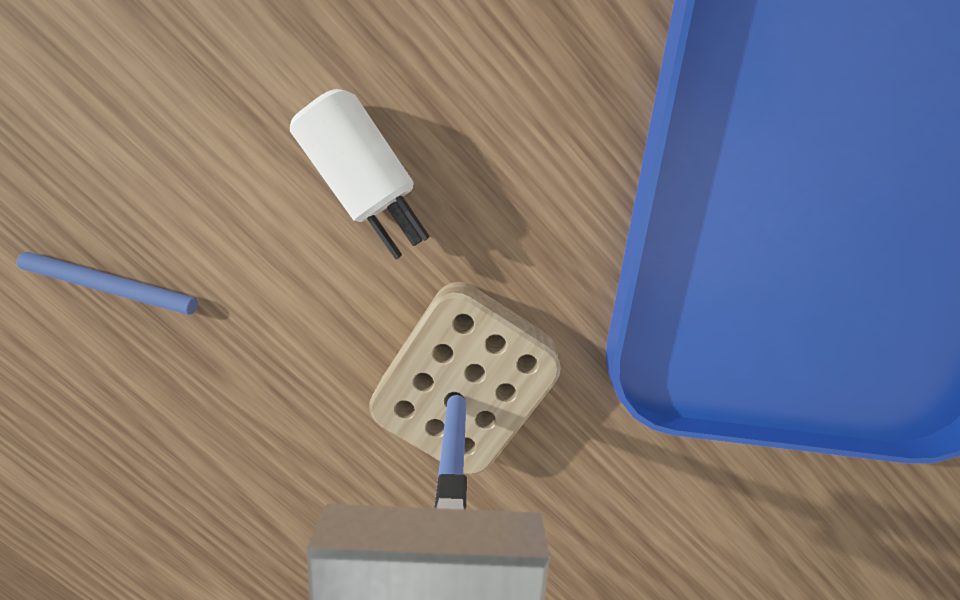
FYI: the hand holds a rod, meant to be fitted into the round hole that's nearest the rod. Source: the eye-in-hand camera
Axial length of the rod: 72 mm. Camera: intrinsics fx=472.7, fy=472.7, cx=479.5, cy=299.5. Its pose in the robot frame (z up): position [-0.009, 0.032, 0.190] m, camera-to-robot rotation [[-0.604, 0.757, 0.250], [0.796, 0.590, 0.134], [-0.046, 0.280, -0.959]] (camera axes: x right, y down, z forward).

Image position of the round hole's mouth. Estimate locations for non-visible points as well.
(454, 401)

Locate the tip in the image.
(456, 403)

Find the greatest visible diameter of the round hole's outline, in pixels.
20

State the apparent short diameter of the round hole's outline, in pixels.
18

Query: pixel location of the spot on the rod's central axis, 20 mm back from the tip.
(454, 430)

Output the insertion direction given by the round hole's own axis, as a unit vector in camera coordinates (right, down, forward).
[0.05, -0.28, 0.96]

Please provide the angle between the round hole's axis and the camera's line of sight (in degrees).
29

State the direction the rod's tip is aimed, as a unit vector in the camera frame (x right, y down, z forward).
[-0.01, -0.28, 0.96]

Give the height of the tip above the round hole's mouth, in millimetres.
1

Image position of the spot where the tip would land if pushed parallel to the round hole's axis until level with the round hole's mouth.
(457, 401)

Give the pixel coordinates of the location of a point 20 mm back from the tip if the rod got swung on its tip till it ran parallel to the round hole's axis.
(451, 430)

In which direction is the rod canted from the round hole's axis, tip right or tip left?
Left

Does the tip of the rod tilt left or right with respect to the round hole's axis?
Left

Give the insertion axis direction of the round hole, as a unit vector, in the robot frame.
[0.00, 0.00, -1.00]

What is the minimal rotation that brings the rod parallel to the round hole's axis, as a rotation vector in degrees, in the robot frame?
[2, 2, 0]
